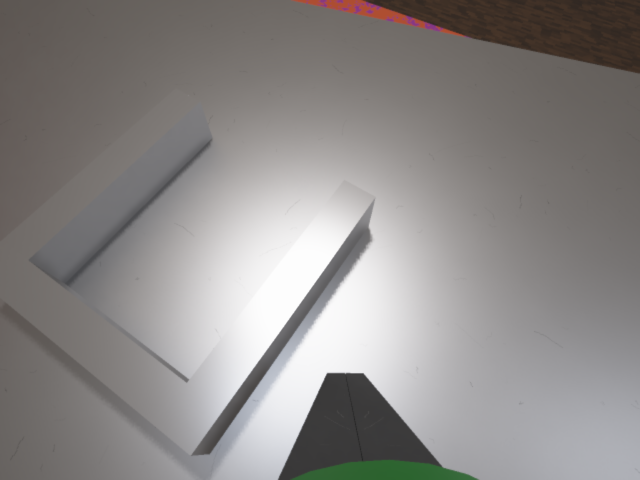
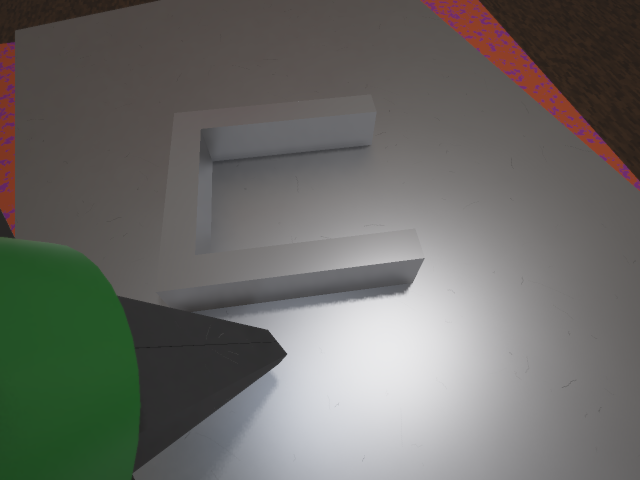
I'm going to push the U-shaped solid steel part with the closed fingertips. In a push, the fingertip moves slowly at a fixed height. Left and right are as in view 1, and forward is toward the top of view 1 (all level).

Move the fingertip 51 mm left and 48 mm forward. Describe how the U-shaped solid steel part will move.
It slides, and turns counterclockwise by about 10° (seen from above).
